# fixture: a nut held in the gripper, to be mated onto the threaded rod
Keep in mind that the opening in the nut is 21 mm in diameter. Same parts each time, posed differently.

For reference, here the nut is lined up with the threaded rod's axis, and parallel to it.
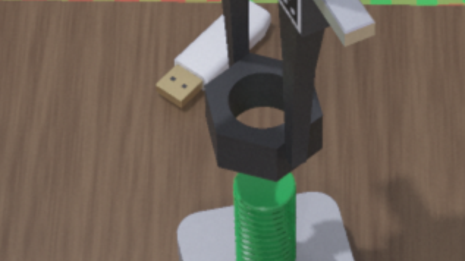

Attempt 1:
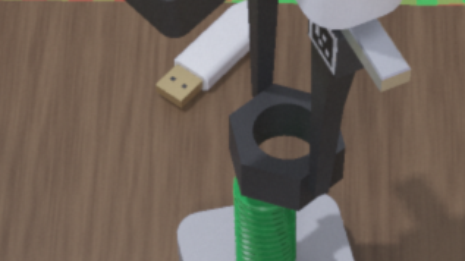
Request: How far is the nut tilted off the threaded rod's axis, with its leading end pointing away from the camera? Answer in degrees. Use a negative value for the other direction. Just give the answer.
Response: +1
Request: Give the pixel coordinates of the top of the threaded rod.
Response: [264, 184]

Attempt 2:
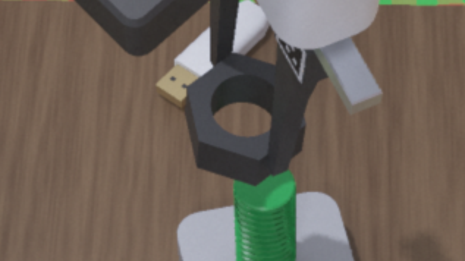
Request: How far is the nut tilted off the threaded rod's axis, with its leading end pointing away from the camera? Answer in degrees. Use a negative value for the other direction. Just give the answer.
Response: +9
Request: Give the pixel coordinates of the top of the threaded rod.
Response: [264, 184]

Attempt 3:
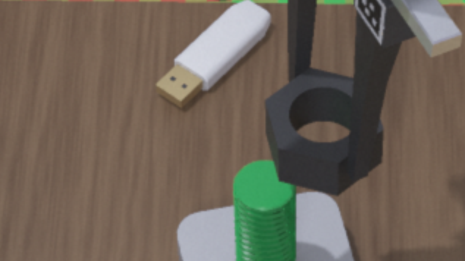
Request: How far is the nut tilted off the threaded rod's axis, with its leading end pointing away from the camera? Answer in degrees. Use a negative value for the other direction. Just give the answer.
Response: 0
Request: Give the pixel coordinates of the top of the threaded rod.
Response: [264, 184]

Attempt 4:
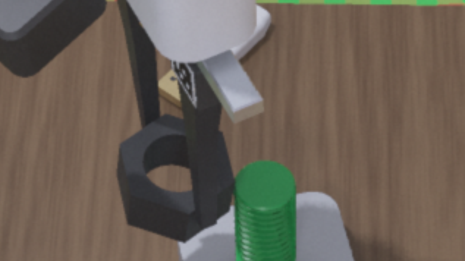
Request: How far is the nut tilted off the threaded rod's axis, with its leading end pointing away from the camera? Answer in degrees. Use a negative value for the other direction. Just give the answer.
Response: +3
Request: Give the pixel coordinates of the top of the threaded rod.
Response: [264, 184]

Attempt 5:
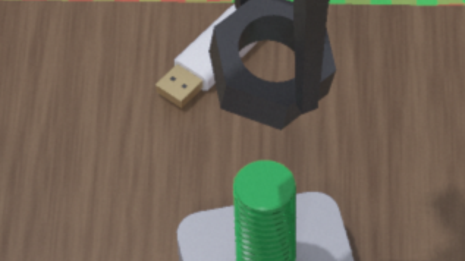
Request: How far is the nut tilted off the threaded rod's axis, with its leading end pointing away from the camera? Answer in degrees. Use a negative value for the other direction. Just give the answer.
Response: +14
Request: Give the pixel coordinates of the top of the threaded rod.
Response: [264, 184]

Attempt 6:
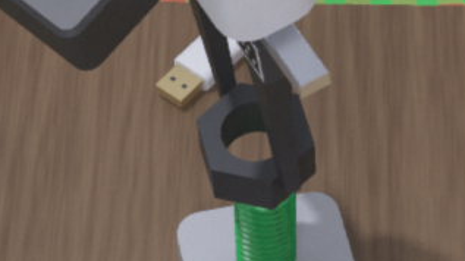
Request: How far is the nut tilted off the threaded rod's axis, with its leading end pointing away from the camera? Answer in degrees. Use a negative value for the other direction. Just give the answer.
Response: +5
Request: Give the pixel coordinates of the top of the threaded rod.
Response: [264, 184]

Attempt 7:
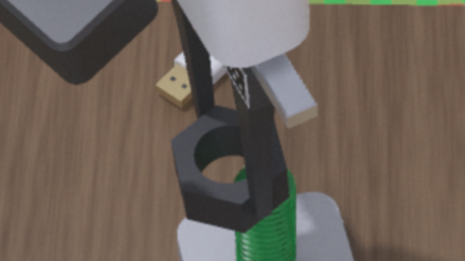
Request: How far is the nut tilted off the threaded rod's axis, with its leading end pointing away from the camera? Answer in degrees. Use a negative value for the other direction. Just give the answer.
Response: +3
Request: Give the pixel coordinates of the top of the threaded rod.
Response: [264, 184]
